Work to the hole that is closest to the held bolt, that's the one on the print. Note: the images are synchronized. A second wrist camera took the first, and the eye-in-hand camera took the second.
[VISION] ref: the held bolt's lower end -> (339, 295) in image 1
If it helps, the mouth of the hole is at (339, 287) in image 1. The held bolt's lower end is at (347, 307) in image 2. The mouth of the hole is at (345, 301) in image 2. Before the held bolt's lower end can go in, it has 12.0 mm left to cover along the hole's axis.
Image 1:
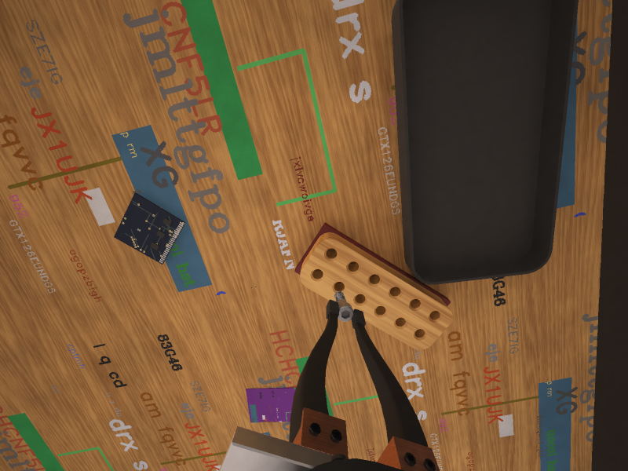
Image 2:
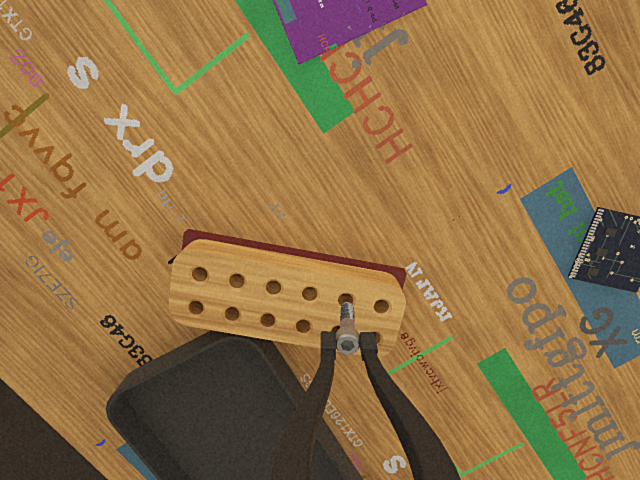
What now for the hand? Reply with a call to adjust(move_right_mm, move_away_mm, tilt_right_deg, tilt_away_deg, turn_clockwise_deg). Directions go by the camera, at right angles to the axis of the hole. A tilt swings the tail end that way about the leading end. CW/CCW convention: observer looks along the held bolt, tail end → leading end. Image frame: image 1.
adjust(0.8, -1.4, -6, 4, 0)
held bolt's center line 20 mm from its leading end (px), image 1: (342, 305)
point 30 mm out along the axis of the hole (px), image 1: (341, 304)
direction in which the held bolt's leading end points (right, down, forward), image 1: [-0.09, -0.21, 0.97]
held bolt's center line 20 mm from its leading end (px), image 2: (347, 328)
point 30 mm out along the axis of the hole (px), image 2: (349, 325)
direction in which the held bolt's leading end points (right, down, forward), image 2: [0.06, -0.39, 0.92]
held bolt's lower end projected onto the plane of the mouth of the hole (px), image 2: (346, 298)
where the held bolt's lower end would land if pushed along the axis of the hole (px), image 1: (338, 289)
